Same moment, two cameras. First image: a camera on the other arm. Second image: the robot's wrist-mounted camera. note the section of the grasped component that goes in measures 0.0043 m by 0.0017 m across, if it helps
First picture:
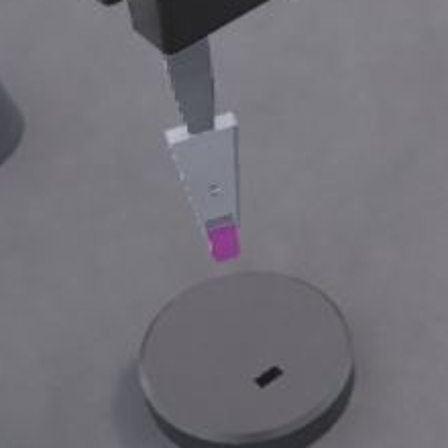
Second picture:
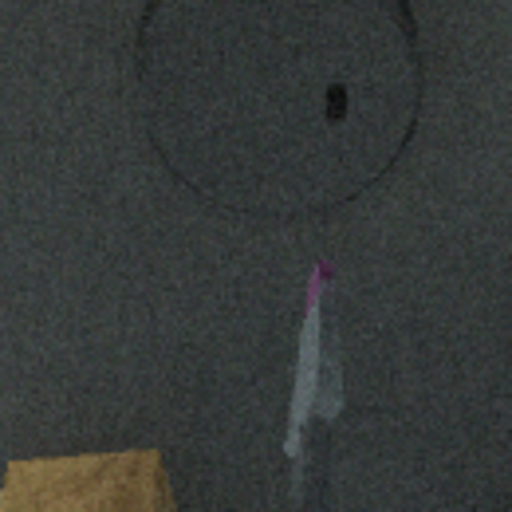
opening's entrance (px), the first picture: [268, 376]
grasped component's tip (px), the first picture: [227, 257]
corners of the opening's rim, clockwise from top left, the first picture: [253, 380], [275, 364], [284, 372], [261, 388]
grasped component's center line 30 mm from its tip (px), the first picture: [196, 103]
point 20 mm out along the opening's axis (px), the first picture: [256, 301]
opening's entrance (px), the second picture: [336, 103]
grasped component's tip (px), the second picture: [320, 269]
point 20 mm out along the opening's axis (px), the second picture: [344, 201]
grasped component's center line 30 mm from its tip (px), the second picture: [312, 458]
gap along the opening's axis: 29.5 mm
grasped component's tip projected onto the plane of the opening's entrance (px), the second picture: [311, 118]
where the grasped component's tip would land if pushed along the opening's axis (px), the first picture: [247, 371]

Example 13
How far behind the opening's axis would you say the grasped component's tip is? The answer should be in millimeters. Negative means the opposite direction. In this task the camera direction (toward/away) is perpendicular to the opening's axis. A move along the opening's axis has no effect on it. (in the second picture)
1.8

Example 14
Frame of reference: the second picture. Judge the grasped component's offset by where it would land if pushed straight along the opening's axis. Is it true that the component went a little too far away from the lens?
Yes

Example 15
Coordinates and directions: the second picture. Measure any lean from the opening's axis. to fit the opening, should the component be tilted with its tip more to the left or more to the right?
left

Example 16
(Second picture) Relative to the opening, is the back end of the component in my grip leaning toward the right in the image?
No

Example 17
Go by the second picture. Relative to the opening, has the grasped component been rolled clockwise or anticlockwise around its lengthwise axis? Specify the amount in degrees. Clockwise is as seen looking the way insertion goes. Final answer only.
clockwise, 21.3°

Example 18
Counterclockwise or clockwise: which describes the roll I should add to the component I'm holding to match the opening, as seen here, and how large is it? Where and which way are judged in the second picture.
Counterclockwise, 21.3°.

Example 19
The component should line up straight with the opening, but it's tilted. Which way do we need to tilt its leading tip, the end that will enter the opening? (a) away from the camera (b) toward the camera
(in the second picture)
b

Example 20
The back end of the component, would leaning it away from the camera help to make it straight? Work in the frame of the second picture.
Yes

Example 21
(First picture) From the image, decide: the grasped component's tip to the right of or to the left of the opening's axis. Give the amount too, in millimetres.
left, 3.4 mm

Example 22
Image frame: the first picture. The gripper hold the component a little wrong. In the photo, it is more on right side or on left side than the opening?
Left side

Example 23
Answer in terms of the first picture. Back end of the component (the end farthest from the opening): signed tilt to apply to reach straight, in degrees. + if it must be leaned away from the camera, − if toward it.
-4.1°

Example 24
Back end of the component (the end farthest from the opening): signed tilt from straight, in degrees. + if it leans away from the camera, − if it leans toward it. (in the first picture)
4.1°
